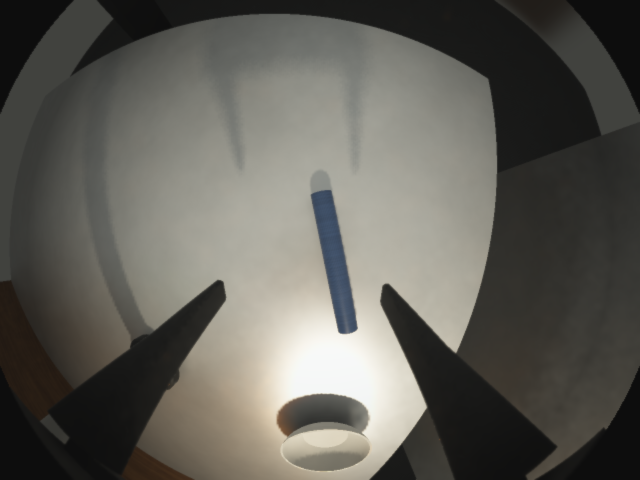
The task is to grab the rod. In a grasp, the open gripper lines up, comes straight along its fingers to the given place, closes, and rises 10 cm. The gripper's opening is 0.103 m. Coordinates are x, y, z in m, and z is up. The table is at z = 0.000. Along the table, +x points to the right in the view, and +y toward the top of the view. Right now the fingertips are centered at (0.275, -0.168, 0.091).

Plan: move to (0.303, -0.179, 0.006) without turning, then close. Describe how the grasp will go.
It's held firmly, and lifts cleanly.

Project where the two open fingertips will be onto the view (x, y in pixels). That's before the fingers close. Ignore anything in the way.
(284, 282) and (382, 282)

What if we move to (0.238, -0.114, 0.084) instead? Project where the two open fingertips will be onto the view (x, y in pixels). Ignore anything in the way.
(185, 212) and (324, 210)

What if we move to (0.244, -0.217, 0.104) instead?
(188, 355) and (334, 371)

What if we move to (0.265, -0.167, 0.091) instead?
(212, 286) and (366, 292)

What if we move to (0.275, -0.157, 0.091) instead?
(224, 274) and (381, 277)

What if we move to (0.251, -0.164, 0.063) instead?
(212, 276) and (339, 281)

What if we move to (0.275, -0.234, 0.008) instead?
(261, 330) and (355, 332)

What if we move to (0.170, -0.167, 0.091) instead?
(125, 276) and (222, 289)
